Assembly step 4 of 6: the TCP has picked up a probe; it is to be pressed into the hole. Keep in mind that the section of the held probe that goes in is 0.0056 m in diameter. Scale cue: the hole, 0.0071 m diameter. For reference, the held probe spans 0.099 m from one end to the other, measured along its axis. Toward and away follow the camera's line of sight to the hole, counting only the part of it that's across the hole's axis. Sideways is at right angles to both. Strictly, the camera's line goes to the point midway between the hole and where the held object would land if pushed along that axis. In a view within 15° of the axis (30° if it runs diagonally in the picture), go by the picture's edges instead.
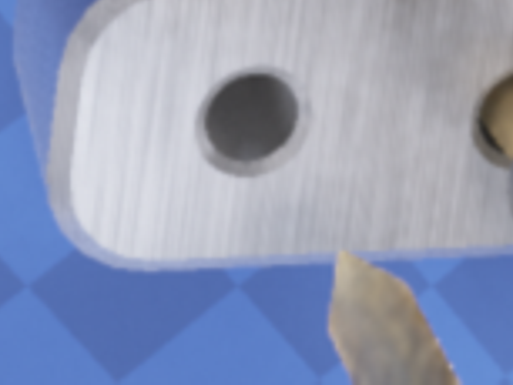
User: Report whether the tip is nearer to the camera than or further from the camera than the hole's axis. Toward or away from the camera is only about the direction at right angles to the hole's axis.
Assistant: Further

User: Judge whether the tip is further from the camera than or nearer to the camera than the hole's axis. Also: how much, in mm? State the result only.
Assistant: Further, 1.2 mm

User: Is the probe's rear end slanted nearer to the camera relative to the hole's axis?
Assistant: No

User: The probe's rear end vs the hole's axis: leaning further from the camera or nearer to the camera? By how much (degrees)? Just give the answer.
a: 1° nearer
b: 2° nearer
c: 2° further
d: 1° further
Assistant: c

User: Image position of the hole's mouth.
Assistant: [254, 121]

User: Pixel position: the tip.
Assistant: [343, 256]

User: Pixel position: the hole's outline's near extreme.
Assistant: [234, 83]

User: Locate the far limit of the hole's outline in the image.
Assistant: [273, 159]

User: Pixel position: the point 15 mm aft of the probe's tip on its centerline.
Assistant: [398, 367]

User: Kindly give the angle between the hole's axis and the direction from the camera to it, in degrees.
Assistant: 24°

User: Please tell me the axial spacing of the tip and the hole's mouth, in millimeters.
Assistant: 24.3 mm

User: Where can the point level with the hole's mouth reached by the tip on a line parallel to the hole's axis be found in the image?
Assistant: [275, 126]

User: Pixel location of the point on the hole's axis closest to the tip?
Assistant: [319, 251]

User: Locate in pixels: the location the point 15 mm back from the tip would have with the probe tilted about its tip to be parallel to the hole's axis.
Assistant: [396, 357]
